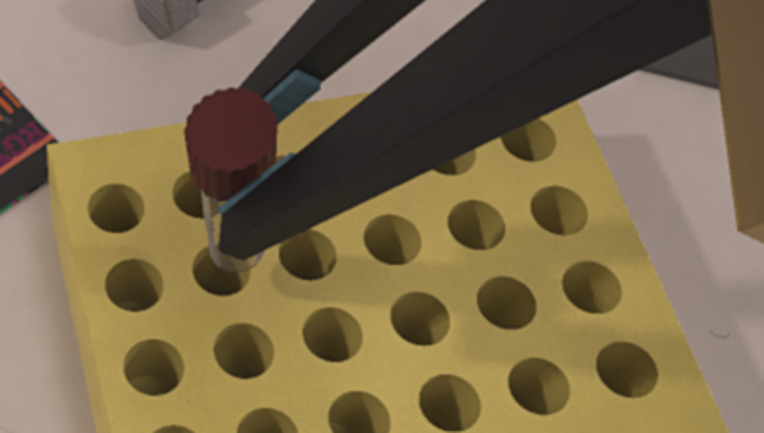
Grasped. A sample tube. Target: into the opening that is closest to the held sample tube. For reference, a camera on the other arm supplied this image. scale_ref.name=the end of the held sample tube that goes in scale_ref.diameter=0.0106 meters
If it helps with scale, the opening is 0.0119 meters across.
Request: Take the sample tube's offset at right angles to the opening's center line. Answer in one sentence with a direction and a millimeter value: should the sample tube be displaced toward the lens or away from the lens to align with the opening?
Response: It should be displaced 1.2 mm away from the lens.
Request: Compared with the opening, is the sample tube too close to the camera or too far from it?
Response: Too close
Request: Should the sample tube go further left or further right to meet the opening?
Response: left
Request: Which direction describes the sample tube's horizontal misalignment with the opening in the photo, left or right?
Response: Right
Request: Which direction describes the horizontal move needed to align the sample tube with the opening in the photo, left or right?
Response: Left
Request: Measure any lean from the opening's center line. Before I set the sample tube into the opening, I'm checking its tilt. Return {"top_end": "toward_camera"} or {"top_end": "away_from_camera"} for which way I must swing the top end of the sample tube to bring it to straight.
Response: {"top_end": "away_from_camera"}
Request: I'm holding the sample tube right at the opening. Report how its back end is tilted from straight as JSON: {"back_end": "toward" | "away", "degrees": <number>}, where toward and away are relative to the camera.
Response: {"back_end": "toward", "degrees": 10}
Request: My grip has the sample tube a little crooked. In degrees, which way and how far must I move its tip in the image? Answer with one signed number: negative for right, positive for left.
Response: 8°
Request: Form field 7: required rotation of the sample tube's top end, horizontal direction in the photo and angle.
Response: Right, 8°
